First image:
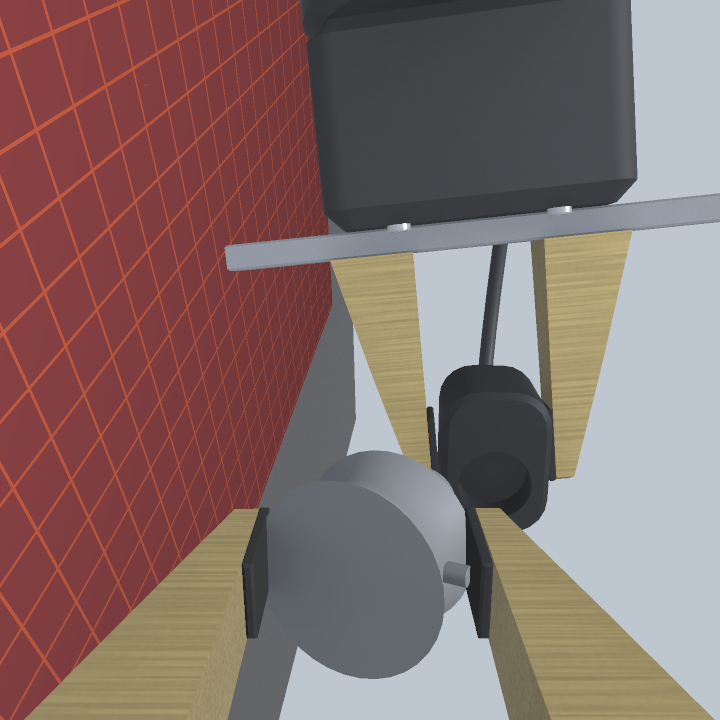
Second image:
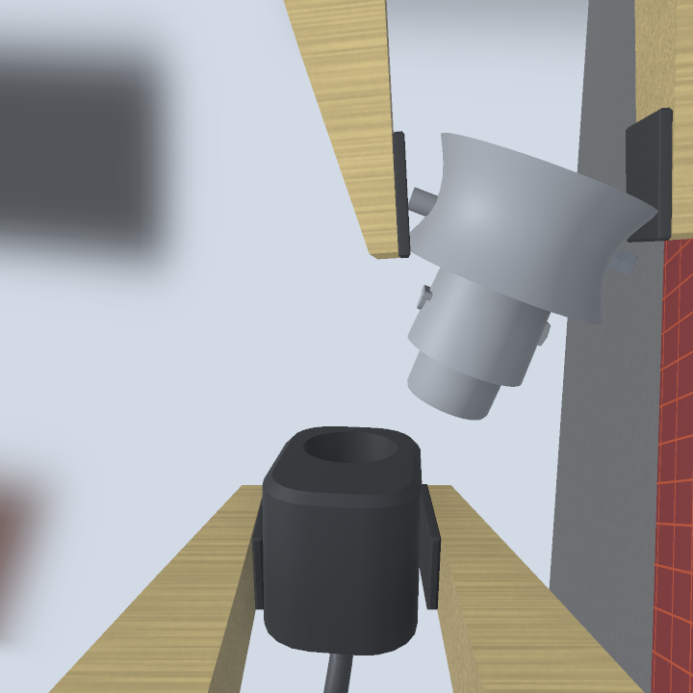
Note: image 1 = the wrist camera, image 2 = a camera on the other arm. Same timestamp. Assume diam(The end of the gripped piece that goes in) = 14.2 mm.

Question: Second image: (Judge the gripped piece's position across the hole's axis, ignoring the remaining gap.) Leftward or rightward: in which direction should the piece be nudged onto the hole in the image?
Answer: Leftward

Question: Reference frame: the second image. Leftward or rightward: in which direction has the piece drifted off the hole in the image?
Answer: Rightward

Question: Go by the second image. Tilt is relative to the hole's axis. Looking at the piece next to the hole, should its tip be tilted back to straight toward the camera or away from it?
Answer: Its tip should be tilted back toward the camera.

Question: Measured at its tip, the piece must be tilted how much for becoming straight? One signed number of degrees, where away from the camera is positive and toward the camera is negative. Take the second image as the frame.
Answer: -5°

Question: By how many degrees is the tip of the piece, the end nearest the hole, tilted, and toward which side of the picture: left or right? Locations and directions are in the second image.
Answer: 20° to the left

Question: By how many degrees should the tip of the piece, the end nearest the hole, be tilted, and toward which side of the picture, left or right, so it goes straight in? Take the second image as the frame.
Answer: 20° to the right

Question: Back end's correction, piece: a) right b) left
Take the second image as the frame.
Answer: b

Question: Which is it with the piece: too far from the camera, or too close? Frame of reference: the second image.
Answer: Too close to the camera, 1.1 mm.

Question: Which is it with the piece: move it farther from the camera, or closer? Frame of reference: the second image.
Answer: Move it farther from the camera, 1.1 mm.
